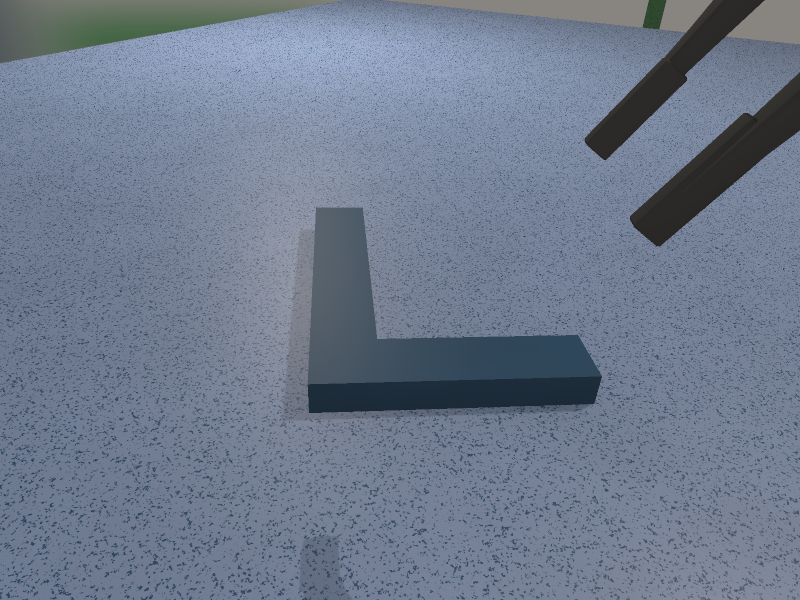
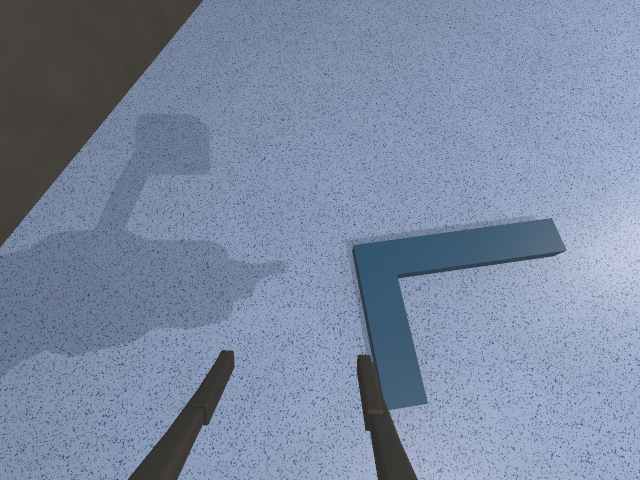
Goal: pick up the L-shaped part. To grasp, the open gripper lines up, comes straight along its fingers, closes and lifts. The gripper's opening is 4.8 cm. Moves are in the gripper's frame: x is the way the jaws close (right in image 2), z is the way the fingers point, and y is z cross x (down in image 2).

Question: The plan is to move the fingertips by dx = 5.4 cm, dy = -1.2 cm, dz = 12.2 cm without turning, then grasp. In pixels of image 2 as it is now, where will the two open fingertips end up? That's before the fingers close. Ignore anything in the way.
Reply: [350, 249] and [413, 251]

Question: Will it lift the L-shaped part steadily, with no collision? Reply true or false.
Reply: false

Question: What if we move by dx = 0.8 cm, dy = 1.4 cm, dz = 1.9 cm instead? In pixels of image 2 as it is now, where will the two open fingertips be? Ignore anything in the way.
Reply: [265, 360] and [368, 363]

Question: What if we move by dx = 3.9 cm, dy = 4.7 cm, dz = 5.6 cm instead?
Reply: [329, 371] and [408, 373]

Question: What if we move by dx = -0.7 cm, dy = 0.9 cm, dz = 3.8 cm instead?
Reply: [243, 328] and [335, 331]
